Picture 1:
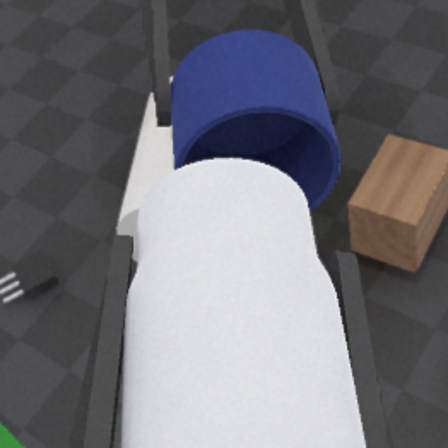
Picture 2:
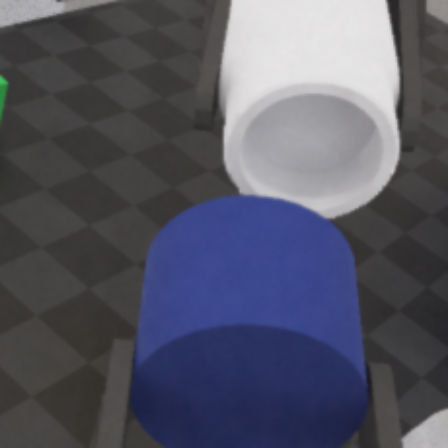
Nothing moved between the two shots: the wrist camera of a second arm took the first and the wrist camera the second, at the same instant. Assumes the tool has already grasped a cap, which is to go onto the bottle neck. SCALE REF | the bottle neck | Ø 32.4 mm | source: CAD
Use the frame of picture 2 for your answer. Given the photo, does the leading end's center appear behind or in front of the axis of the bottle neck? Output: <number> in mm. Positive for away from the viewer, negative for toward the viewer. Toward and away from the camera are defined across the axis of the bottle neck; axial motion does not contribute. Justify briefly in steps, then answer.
Picture 2: leading end at (249, 273), bottle neck at (310, 154)
Picture 1: leading end at (257, 172), bottle neck at (222, 217)
Let g be the gap along the axis, d the offset away from picture 2's camera, and s the offset to the right in picture 2
s ≈ -11.0 mm
In picture 2 it looks 20.1 mm out along the axis: 0.58 g + 0.82 d + 0.04 s = 20.1
In picture 1 it looks 9.2 mm out along the axis: 0.74 g - 0.65 d + 0.17 s = 9.2
Solving: g = 22.8 mm, d = 8.9 mm
Answer: 8.9
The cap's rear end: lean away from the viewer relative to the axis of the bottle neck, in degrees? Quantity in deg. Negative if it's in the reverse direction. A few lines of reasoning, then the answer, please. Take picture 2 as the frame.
If it were straight, the cap would be seen about 42° from end-on
It's seen about 45° from end-on
Its rear end leans 45 - 42 = 3° away from the viewer, so its leading end points toward the viewer
Answer: 3
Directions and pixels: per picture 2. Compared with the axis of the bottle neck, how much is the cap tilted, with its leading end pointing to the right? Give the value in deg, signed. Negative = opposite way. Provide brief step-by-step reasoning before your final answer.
Leading end at (249, 273)
20 mm back along its center line: (248, 360)
If it were straight, that would be at (246, 356)
The difference has a component of 1.7 px to the right
At about 6.24 px/mm, that's 1.7 / 6.24 = 0.3 mm
Its rear end leans asin(0.3 / 20) = 1° that way, so its leading end points to the left
Answer: -1
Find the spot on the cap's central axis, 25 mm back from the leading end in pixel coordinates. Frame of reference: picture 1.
(245, 102)
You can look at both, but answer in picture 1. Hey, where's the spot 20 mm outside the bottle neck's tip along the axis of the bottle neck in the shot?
(216, 145)
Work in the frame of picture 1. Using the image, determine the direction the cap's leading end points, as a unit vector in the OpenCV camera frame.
[0.02, 0.65, -0.76]
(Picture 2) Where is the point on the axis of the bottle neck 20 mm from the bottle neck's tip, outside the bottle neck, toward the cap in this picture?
(313, 222)
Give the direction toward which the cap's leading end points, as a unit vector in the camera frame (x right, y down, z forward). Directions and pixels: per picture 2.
[0.08, -0.69, 0.72]
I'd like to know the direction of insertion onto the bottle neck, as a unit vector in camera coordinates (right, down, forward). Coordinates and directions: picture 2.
[0.10, -0.66, 0.75]
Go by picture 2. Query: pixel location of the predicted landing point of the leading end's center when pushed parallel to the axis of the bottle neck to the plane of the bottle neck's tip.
(252, 194)
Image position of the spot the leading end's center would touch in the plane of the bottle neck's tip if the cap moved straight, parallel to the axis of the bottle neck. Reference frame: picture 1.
(267, 252)
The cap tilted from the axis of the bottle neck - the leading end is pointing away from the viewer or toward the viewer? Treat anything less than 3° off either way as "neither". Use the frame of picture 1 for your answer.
neither
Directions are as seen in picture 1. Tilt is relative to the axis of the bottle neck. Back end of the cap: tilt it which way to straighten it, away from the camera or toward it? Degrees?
Toward the camera, 2°
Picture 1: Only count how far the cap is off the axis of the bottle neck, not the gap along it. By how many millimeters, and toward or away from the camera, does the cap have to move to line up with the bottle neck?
11.9 mm toward the camera.
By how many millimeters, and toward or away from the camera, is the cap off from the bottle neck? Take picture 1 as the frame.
11.9 mm away from the camera.
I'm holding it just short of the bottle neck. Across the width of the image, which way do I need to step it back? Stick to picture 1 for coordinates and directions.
To the left.
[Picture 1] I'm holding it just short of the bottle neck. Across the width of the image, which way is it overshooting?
To the right.
